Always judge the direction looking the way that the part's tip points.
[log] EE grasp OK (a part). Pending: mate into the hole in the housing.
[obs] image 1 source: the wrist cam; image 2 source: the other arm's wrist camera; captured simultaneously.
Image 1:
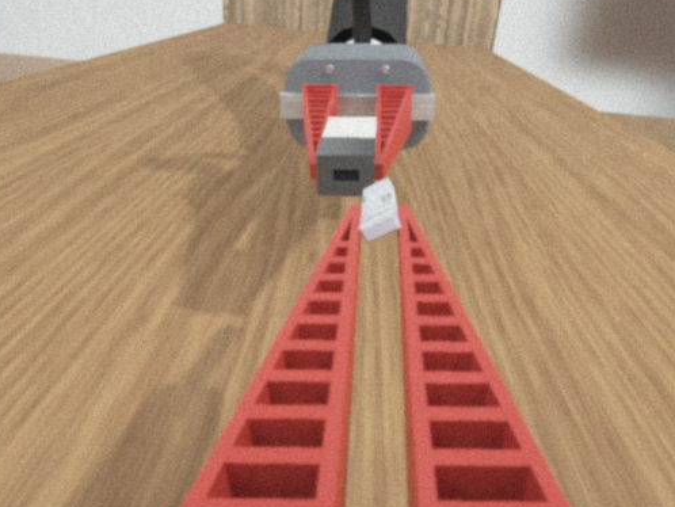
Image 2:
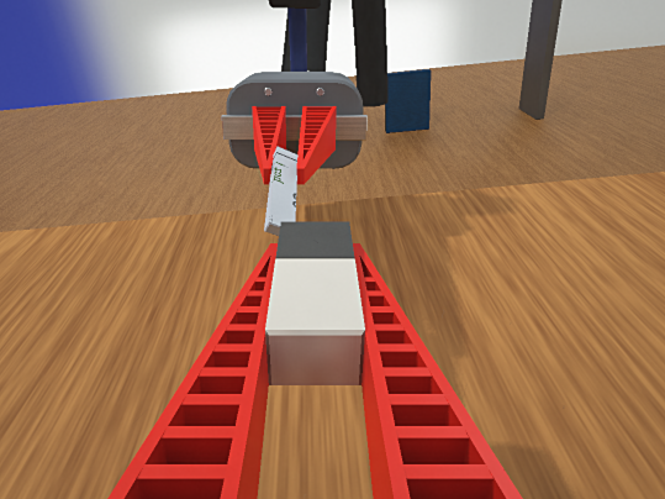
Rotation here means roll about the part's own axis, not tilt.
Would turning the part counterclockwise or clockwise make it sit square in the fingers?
Clockwise
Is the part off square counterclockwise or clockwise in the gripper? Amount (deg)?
26.2 degrees counterclockwise
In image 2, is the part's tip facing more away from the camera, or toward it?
Toward
